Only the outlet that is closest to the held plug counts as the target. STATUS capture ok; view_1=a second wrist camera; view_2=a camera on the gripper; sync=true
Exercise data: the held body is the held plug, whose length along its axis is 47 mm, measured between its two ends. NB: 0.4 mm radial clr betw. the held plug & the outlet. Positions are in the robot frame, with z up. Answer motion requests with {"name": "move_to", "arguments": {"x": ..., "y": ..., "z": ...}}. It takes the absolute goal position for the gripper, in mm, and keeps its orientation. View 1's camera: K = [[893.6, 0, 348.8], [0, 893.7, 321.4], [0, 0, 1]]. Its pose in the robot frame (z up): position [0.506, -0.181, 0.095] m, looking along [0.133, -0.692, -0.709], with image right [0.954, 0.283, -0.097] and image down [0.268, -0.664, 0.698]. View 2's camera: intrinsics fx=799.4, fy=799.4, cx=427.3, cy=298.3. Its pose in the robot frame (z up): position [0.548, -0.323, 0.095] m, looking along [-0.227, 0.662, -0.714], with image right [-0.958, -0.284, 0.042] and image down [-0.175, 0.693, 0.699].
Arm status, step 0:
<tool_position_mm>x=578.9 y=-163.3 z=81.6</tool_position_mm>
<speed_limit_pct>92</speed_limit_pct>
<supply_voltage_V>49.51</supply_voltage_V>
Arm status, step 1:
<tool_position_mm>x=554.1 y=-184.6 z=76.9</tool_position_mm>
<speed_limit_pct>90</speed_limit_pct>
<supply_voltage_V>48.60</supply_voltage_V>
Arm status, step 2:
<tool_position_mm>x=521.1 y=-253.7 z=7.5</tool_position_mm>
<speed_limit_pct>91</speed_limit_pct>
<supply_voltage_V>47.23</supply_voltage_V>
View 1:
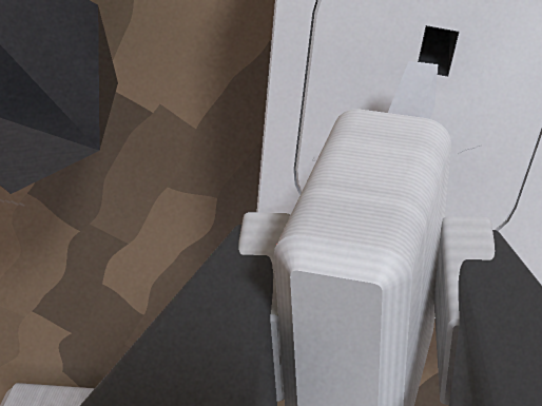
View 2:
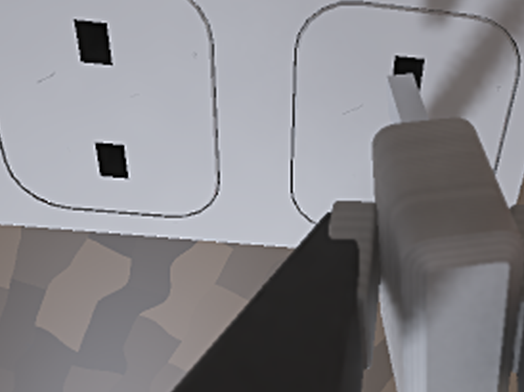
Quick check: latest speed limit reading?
91%
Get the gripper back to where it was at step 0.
{"name": "move_to", "arguments": {"x": 578.9, "y": -163.3, "z": 81.6}}
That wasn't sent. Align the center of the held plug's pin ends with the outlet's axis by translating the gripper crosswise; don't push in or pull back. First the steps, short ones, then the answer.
Now at x=521.1 y=-253.7 z=7.5
Move by x=-0.1 y=1.2 z=0.0
x: 521.1 - 0.1 = 521.0
y: -253.7 + 1.2 = -252.5
z: 7.5 + 0.0 = 7.5
So: {"name": "move_to", "arguments": {"x": 521.0, "y": -252.5, "z": 7.5}}
